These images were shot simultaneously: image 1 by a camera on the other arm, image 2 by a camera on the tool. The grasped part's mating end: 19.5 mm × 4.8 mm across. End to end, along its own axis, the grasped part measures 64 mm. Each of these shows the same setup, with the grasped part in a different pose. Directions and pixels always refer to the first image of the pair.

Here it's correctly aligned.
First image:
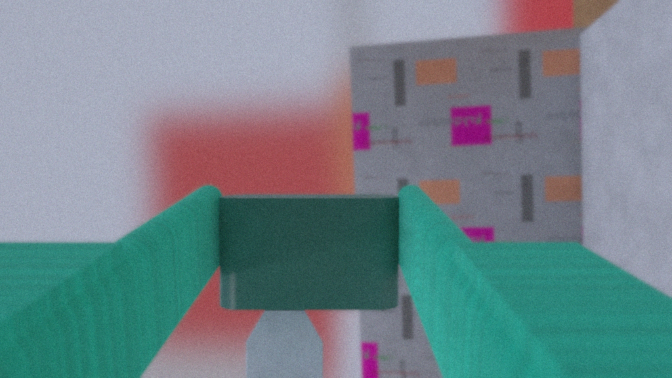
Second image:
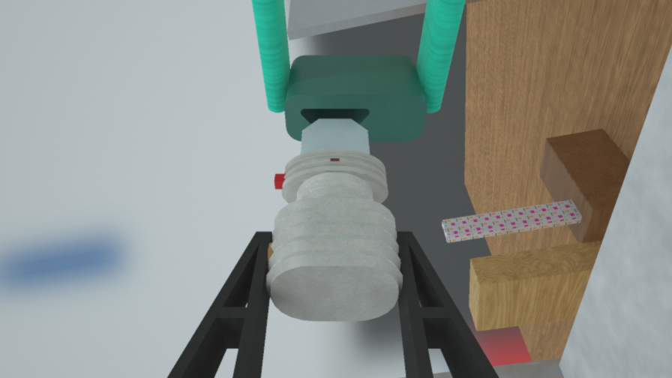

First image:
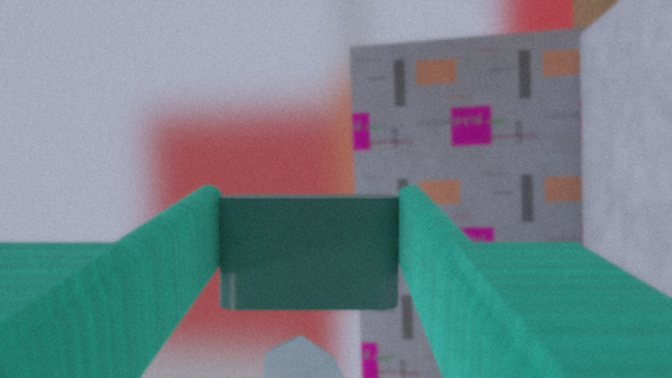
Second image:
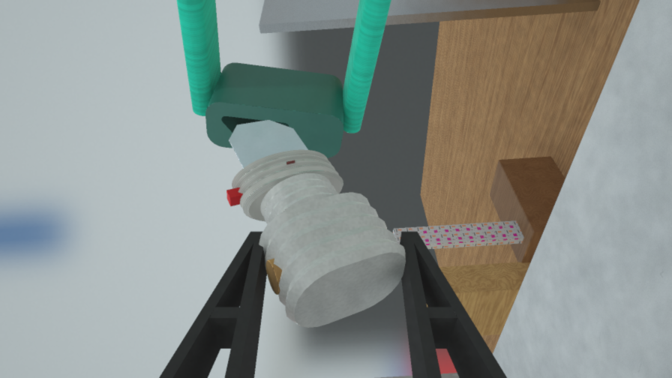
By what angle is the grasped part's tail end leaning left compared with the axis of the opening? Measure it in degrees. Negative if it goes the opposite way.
-26
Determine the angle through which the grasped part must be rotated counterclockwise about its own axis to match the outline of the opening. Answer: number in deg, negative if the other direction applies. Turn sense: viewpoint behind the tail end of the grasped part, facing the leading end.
-1

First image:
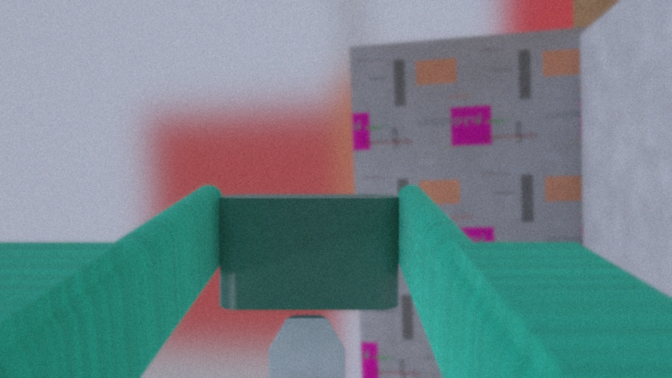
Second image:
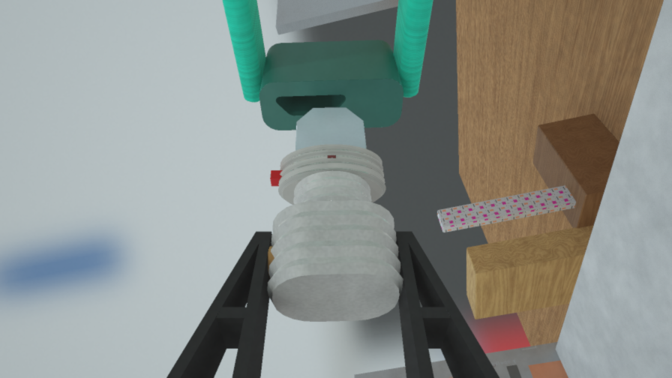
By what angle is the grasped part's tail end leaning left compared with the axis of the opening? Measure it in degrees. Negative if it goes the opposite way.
0
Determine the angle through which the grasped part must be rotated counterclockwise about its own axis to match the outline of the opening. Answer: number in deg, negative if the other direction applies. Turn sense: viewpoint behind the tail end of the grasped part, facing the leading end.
1
